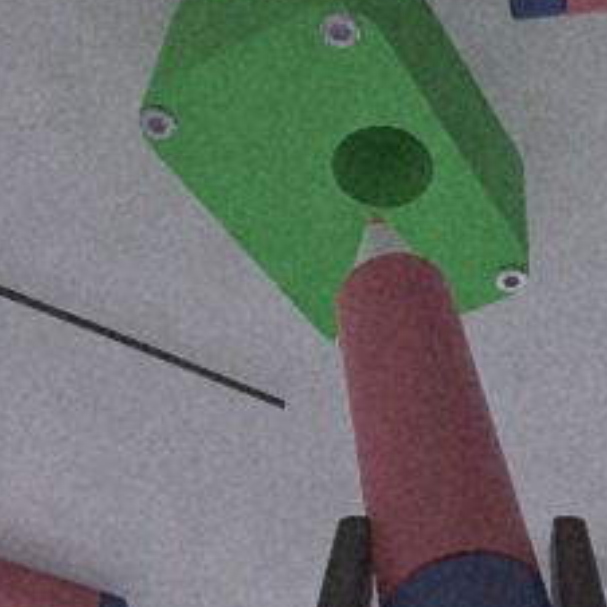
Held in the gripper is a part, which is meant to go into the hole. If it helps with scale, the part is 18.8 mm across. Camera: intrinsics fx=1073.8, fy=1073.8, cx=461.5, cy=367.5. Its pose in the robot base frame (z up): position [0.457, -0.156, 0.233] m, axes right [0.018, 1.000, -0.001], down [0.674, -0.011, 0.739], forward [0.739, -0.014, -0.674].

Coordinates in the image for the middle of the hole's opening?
(382, 168)
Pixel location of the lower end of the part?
(374, 216)
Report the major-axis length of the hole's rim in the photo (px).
102 px
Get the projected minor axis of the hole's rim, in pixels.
82 px
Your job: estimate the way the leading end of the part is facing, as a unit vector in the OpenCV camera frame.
[-0.17, -0.57, 0.80]
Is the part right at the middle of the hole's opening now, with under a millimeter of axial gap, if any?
no
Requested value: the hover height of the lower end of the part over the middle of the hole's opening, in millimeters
14.9 mm
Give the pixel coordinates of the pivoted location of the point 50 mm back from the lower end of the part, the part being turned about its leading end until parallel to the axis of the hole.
(356, 430)
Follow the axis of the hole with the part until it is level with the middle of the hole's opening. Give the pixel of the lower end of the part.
(379, 166)
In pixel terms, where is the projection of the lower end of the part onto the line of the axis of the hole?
(378, 218)
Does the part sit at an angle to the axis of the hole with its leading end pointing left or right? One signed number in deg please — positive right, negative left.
-8
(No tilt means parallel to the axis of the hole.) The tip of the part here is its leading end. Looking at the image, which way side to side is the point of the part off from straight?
Left
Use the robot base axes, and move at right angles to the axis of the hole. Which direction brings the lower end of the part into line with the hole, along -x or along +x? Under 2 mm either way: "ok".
ok
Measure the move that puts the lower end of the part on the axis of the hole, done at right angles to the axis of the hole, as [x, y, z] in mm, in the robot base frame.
[0.4, 0.7, 0.0]
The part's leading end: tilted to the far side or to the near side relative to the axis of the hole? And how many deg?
far side, 13°
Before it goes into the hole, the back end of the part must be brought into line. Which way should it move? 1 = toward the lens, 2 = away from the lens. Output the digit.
2
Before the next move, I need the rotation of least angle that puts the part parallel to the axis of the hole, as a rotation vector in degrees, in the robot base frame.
[10, 12, 0]
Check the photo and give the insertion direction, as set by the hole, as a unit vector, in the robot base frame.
[0.00, 0.00, -1.00]
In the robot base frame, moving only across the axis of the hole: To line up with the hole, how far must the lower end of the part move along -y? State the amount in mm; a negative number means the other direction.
-0.7
